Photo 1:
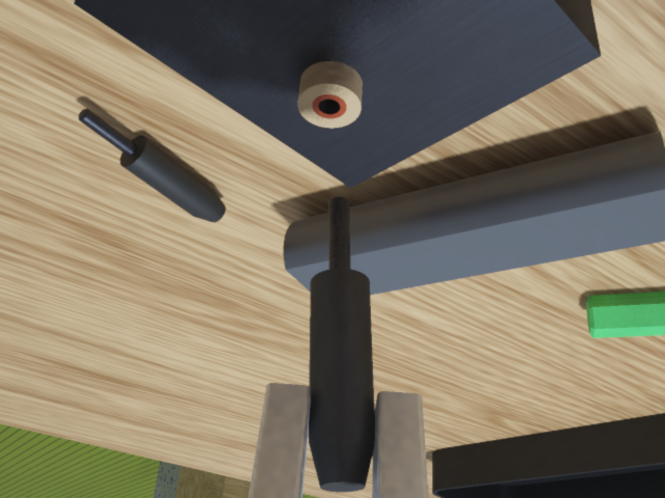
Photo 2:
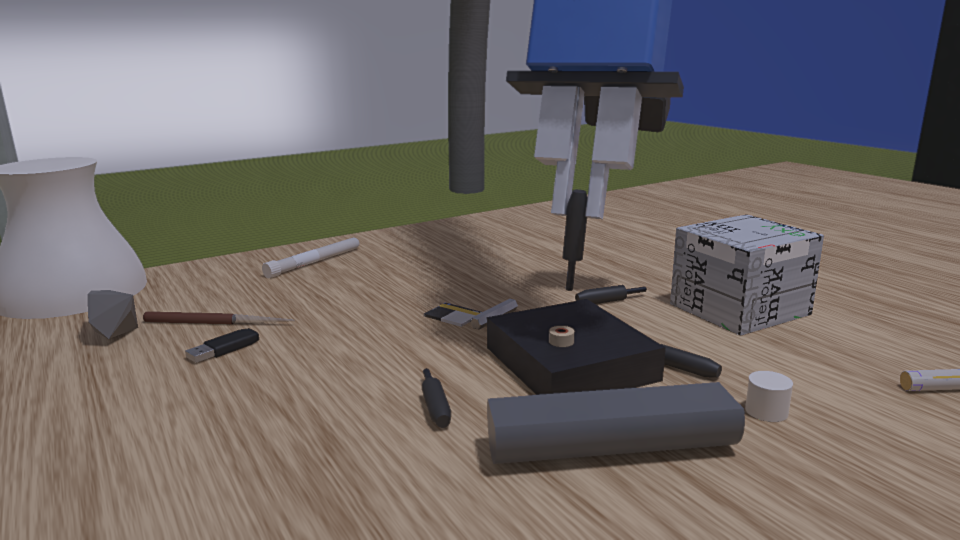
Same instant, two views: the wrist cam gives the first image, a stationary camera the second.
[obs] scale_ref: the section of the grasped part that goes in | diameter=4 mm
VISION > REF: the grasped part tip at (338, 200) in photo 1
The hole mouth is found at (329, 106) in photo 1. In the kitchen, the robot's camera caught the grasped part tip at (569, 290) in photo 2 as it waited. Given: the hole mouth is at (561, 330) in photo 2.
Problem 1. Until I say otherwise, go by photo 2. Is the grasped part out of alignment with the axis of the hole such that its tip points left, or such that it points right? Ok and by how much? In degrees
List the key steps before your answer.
Tip at (569, 290)
50 mm back along its center line: (578, 198)
If it were straight, that would be at (571, 197)
The difference has a component of 6.9 px right
At about 2.01 px/mm, that's 6.9 / 2.01 = 3.4 mm
Its rear end leans asin(3.4 / 50) = 4° that way, so its tip points left
=> Left, 4°
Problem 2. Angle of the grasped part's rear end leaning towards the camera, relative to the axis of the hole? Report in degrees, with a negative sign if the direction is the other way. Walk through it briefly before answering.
If it were straight, the grasped part would be seen about 69° from end-on
It's seen about 68° from end-on
Its rear end leans 69 - 68 = 1° towards the camera, so its tip points away from the camera
=> 1
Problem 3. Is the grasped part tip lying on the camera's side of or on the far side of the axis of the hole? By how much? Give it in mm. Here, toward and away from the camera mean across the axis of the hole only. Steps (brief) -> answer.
Photo 2: tip at (569, 290), hole at (561, 330)
Photo 1: tip at (338, 200), hole at (329, 106)
Let g be the gap along the axis, d the offset away from photo 2's camera, and s the offset to the right in photo 2
s ≈ 3.3 mm
In photo 2 it looks 21.5 mm out along the axis: 0.91 g + 0.4 d = 21.5
In photo 1 it looks 17.5 mm out along the axis: 0.73 g - 0.65 d - 0.21 s = 17.5
Solving: g = 24.1 mm, d = -1.0 mm
=> Camera's side, 1.0 mm
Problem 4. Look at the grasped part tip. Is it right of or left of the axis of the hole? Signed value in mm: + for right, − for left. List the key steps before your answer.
Tip at (569, 290), hole at (561, 330)
Gap along the axis ≈ 23.9 mm
Pushed straight in, it lands at (567, 331)
Its miss has a component of 6.3 px right
Scale that way ≈ 1.87 px/mm
Offset = 6.3 / 1.87 = 3.4 mm
=> 3.4
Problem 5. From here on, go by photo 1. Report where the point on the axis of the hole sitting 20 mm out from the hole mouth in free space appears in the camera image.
(322, 182)
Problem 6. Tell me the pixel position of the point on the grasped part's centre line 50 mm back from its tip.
(342, 463)
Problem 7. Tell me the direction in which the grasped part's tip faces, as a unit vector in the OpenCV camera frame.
[-0.01, -0.86, 0.52]
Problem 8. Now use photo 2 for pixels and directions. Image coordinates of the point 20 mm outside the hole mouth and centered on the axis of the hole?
(562, 296)
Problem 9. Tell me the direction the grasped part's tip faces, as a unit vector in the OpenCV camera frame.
[-0.05, 0.93, 0.35]
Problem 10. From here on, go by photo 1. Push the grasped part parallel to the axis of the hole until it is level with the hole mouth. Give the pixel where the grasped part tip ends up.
(345, 108)
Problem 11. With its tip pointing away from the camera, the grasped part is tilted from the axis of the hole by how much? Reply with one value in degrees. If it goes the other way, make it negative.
0
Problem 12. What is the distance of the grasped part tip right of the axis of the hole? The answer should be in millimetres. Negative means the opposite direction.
3.5
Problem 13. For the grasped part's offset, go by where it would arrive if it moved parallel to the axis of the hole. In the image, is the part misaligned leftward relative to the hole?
No
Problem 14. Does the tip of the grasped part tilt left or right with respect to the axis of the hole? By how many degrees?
Left, 4°
